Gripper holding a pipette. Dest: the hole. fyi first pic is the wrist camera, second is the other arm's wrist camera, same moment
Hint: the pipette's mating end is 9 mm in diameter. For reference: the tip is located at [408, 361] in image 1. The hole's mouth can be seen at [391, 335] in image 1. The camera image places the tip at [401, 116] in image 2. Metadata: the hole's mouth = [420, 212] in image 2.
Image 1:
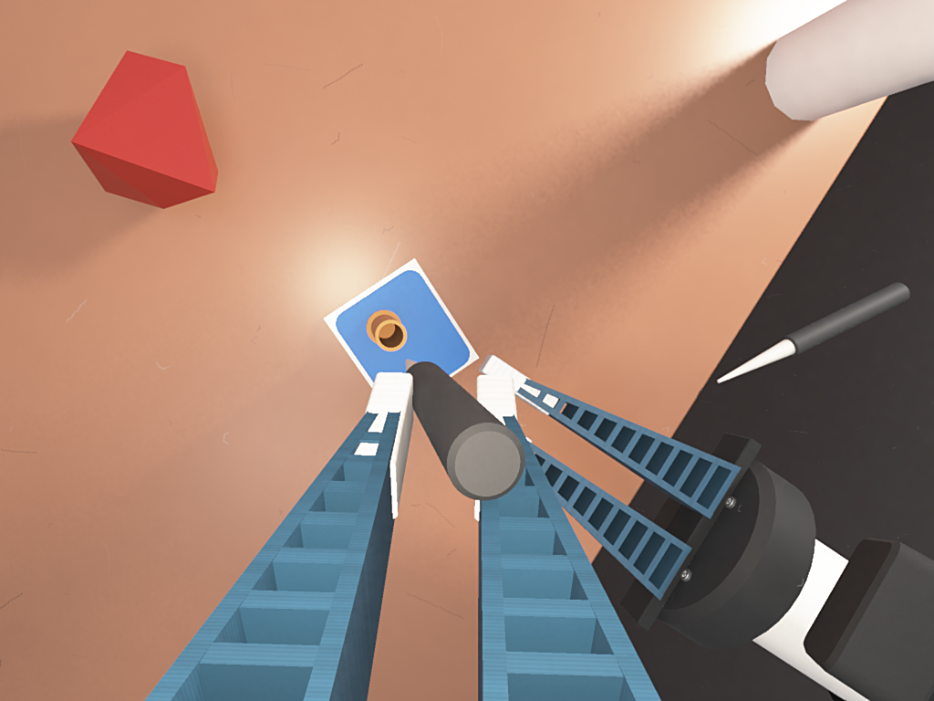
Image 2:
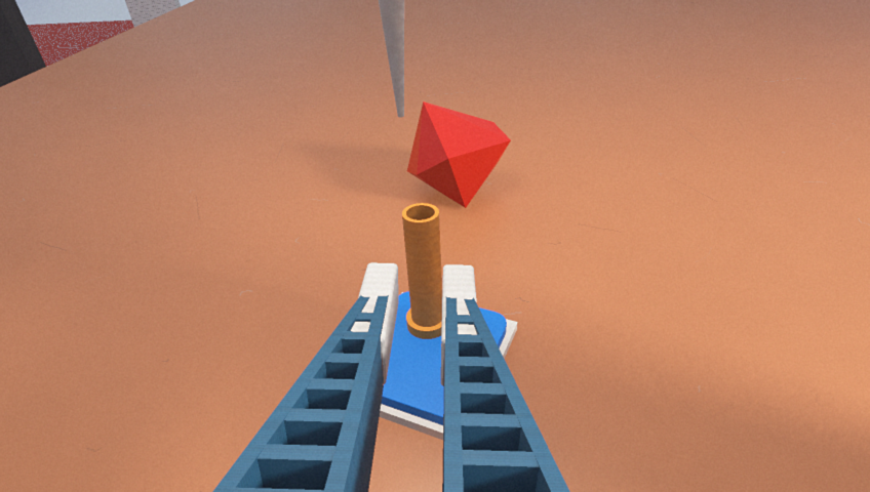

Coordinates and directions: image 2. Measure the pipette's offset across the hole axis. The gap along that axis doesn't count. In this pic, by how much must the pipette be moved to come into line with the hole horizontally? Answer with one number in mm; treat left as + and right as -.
-4 mm
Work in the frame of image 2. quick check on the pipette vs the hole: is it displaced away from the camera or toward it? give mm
toward the camera, 6 mm
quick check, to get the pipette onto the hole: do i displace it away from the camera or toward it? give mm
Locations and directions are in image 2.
away from the camera, 6 mm
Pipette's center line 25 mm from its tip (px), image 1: [416, 372]
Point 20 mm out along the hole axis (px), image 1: [394, 340]
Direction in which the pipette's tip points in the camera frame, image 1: [-0.18, -0.11, 0.98]
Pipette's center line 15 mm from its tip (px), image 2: [396, 61]
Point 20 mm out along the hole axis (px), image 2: [416, 157]
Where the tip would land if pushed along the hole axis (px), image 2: [409, 222]
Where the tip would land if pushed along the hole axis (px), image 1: [399, 350]
